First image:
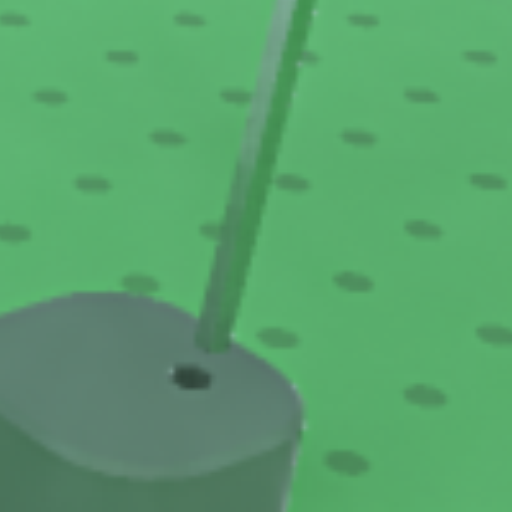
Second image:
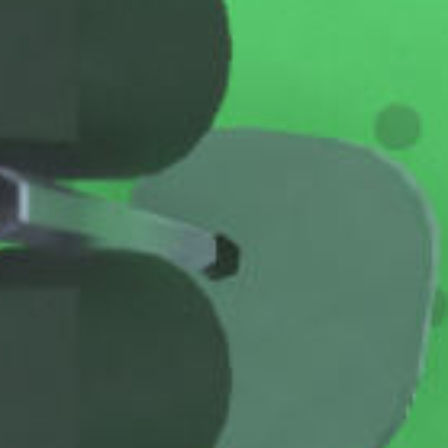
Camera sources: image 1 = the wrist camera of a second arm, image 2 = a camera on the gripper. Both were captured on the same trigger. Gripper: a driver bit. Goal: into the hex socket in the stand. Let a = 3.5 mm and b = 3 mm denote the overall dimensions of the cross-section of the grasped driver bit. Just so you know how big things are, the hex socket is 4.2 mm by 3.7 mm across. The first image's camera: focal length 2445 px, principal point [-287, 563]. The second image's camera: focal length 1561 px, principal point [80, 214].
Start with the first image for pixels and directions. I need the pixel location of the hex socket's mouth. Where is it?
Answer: [190, 377]

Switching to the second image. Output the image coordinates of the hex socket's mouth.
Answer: [217, 257]

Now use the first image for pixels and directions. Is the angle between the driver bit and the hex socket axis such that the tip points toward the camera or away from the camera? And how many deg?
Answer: 5° away

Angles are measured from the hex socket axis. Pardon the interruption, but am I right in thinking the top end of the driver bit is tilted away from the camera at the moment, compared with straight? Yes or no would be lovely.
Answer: No

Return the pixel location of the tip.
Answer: [211, 344]

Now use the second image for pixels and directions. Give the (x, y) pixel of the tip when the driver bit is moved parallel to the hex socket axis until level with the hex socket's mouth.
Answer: [205, 247]

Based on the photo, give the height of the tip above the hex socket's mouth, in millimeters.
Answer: 3

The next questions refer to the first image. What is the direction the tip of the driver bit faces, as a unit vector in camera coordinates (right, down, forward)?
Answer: [-0.07, 0.75, 0.65]

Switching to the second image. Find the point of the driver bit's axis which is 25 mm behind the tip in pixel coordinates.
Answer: [140, 236]

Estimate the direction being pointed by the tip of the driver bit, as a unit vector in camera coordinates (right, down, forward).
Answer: [0.22, 0.06, 0.97]

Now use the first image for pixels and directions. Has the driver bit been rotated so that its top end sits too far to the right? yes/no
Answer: yes

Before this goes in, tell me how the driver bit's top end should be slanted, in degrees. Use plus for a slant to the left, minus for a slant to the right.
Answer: +3°

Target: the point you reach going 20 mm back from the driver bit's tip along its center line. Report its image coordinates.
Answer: [260, 143]

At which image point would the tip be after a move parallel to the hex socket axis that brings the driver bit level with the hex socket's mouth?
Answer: [205, 377]

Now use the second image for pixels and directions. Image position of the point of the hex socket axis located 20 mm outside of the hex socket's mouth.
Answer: [165, 274]

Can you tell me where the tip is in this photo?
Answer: [197, 249]

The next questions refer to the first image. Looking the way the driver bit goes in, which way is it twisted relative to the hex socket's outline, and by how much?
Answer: Counterclockwise, 9°

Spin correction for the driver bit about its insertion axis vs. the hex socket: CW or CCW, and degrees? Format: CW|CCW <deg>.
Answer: CW 9

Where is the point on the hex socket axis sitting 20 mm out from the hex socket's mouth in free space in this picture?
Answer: [227, 168]

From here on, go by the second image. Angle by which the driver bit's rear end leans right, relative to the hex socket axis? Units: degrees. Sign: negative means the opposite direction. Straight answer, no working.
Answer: +3

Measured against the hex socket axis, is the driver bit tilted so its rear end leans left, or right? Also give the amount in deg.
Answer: 3° right
